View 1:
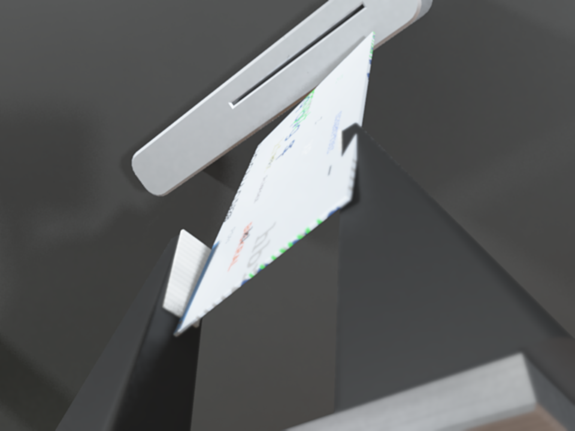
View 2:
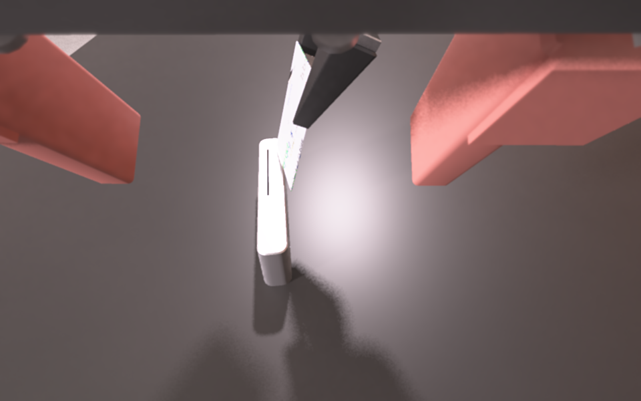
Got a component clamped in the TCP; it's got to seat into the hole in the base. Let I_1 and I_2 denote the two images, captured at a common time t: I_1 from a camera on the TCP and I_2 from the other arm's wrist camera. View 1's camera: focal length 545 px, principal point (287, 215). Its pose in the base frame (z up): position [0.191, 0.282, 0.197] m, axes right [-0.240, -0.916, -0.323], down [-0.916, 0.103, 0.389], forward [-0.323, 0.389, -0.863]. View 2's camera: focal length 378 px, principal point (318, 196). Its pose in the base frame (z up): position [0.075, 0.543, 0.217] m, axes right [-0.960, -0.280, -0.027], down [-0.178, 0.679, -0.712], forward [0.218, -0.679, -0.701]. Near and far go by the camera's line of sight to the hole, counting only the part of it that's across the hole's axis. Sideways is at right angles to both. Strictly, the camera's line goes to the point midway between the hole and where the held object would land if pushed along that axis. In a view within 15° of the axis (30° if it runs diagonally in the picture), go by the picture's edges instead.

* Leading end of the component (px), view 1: (311, 93)
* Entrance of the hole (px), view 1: (292, 59)
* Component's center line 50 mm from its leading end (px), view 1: (283, 177)
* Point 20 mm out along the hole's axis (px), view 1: (270, 68)
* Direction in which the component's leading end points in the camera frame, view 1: [0.18, -0.59, 0.79]
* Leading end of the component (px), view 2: (283, 166)
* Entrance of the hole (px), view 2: (267, 170)
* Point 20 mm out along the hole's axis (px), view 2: (264, 149)
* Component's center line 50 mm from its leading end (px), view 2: (295, 110)
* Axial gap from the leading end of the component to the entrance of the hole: 2.7 mm
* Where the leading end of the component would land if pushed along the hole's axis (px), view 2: (284, 169)
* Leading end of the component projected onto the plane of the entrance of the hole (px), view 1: (314, 92)
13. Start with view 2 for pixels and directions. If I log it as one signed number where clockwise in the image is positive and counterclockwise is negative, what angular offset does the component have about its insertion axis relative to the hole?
-10°
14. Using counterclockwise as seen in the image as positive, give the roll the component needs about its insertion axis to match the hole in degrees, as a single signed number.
-10
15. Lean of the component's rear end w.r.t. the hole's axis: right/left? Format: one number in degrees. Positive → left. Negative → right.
-15
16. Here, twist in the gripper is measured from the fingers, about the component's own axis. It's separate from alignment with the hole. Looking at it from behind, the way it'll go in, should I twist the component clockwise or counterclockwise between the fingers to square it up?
clockwise
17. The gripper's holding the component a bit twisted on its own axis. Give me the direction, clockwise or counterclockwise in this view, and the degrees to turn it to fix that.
Clockwise, 10°
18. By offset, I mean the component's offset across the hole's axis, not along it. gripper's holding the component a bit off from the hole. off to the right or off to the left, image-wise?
to the right
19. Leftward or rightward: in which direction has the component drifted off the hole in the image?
Rightward
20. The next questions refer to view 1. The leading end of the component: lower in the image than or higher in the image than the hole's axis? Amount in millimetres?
Lower, 12.4 mm
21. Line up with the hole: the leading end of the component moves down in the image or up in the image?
Up
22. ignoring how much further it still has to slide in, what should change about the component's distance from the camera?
make it farther
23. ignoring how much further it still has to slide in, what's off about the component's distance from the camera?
it's too close
